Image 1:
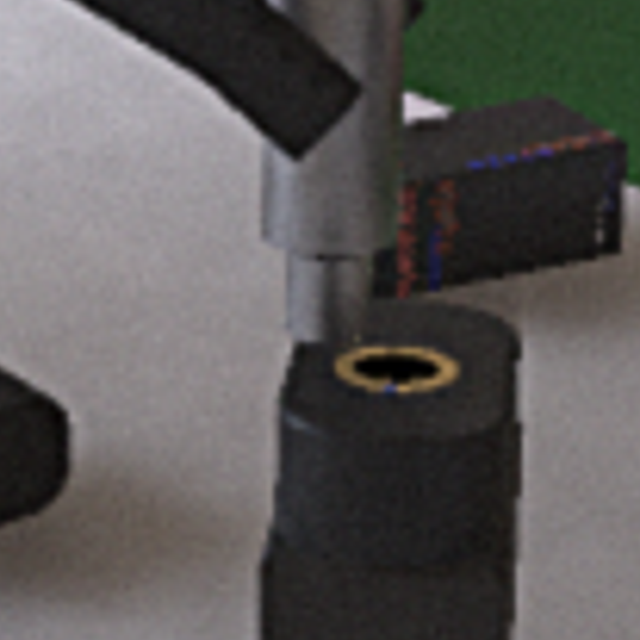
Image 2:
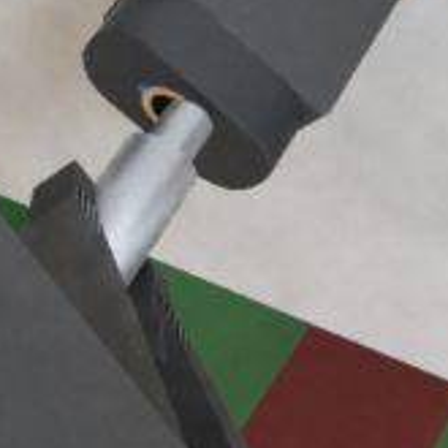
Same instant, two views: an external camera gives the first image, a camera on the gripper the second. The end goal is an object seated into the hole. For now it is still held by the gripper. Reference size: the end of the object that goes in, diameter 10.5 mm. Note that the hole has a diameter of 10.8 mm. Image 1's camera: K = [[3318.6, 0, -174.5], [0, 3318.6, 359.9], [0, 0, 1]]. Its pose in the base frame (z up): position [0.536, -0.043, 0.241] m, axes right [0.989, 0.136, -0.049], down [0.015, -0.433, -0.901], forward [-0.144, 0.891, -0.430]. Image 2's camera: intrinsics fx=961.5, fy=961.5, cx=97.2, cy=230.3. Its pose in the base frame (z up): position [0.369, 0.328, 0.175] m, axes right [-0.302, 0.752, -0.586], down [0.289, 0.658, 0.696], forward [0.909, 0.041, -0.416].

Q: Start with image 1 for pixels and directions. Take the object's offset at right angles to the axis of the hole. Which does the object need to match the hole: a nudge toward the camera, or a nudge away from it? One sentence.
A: It needs a nudge toward the camera.
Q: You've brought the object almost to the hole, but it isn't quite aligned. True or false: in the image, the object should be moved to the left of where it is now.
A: False
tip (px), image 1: (326, 340)
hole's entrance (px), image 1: (395, 368)
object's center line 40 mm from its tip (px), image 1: (334, 28)
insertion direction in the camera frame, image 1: [0.03, 0.93, 0.36]
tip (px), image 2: (193, 113)
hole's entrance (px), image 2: (171, 112)
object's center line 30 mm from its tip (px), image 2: (119, 220)
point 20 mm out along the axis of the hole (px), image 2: (124, 179)
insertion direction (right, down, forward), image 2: [0.53, -0.75, 0.40]
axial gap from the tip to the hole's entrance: 2 mm
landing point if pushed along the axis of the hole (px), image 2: (199, 105)
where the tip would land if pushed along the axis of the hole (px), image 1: (326, 357)
